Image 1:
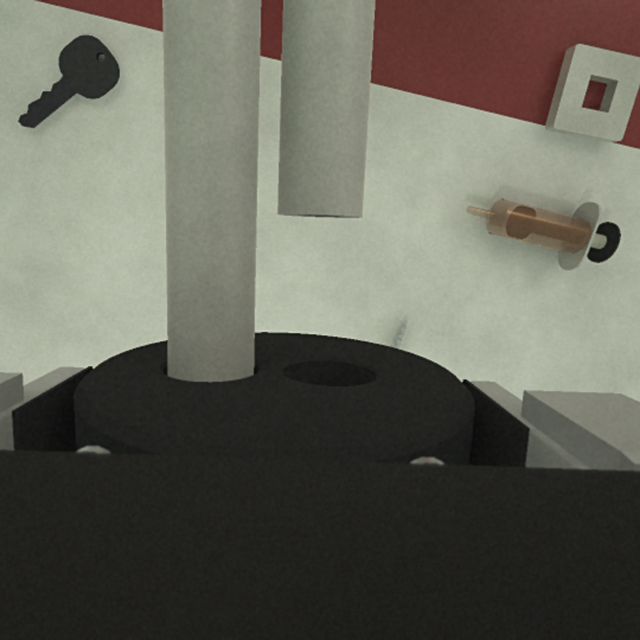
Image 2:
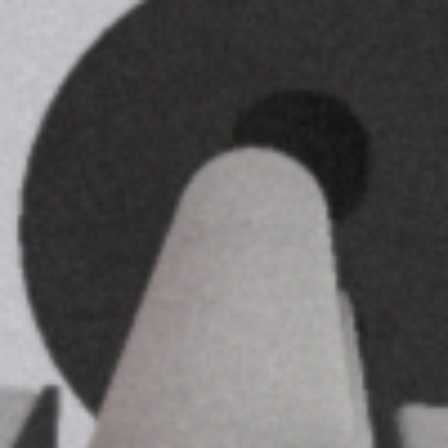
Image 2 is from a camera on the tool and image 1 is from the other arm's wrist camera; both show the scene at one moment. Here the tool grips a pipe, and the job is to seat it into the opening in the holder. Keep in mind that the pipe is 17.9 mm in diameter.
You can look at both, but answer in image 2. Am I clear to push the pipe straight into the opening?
No. Shift the pipe 5.7 mm right and 2.9 mm up in the image. Then guide it straight in.
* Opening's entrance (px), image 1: (329, 370)
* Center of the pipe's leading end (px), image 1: (319, 215)
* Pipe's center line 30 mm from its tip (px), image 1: (326, 61)
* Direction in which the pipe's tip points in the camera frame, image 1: [-0.04, 0.98, 0.18]
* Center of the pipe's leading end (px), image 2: (253, 222)
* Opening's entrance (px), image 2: (299, 162)
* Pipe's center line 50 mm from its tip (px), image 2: (241, 314)
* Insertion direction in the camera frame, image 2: [0.01, -0.19, 0.98]
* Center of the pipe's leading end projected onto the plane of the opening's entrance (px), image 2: (257, 183)
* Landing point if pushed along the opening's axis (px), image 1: (313, 362)
